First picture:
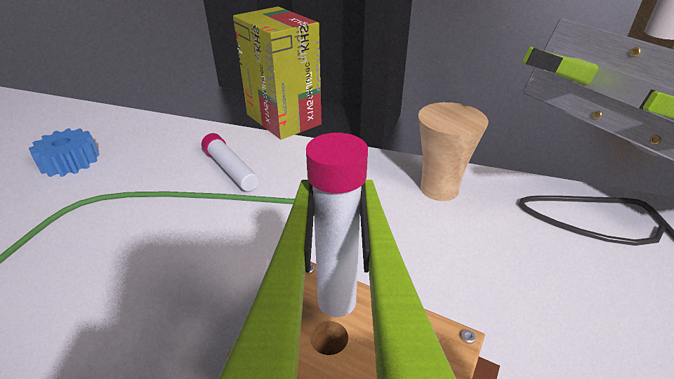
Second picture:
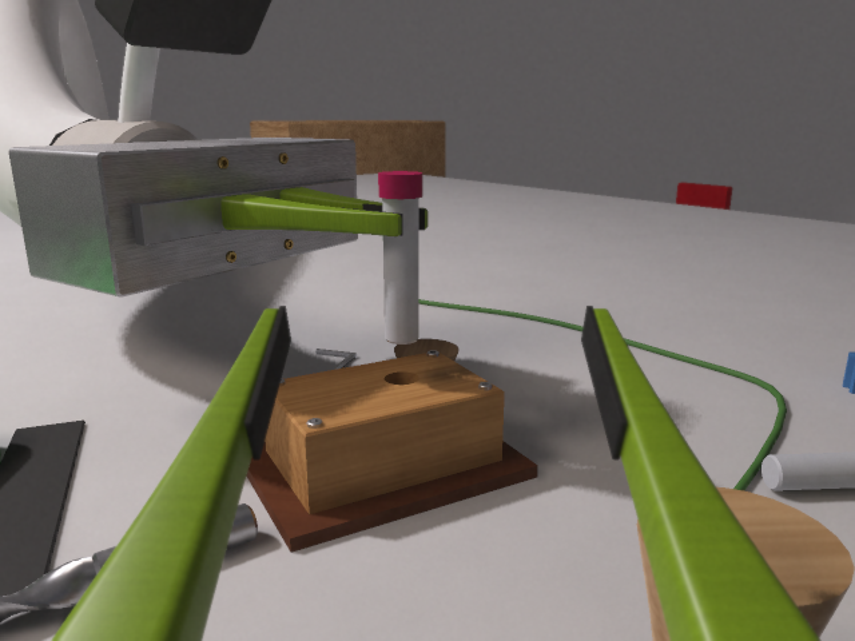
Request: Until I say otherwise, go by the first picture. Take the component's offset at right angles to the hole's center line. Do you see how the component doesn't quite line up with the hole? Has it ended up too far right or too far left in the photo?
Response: It's ended up too far right.
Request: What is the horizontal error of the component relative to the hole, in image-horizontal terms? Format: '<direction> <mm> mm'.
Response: right 3.0 mm
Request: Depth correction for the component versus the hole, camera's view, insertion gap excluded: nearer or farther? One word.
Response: nearer
